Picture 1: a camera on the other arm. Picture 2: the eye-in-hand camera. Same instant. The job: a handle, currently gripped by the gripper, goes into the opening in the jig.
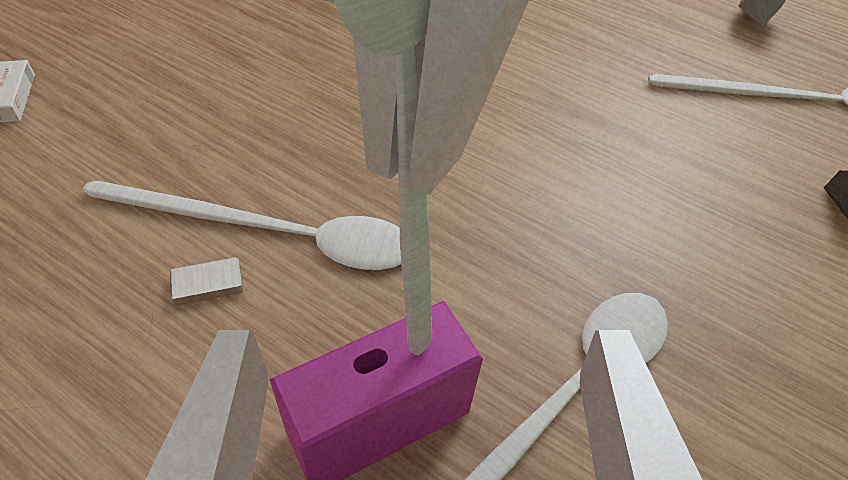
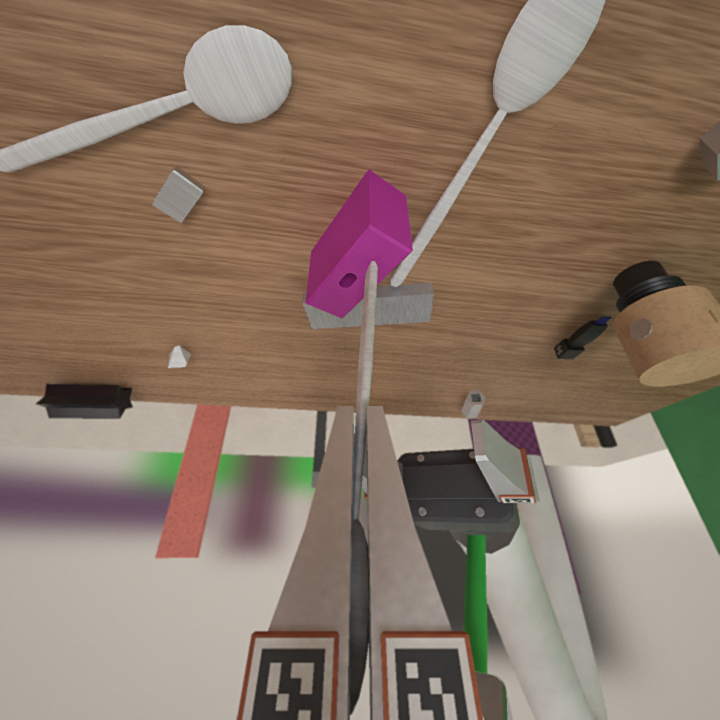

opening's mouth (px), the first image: (370, 361)
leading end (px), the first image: (420, 349)
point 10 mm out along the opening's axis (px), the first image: (370, 344)
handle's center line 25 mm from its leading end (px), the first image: (418, 303)
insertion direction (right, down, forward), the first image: [-0.05, 0.62, 0.78]
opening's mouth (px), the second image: (347, 280)
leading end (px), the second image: (372, 264)
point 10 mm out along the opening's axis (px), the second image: (347, 296)
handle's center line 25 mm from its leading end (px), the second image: (369, 308)
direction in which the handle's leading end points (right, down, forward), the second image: [0.07, -0.87, 0.48]
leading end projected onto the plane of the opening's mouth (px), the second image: (372, 264)
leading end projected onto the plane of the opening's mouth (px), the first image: (420, 349)
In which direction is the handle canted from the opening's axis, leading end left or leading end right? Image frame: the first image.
right
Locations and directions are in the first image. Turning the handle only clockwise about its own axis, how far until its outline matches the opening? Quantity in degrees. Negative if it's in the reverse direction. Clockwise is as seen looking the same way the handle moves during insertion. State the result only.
+14
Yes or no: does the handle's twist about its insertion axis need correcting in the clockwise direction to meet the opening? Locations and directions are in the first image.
Yes
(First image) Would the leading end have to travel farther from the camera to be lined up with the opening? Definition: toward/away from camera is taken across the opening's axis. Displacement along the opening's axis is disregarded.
no
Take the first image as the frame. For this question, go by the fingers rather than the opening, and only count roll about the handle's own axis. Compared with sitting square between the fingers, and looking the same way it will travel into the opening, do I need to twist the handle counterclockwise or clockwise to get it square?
counterclockwise
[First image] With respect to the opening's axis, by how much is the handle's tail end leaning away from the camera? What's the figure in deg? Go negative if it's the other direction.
0
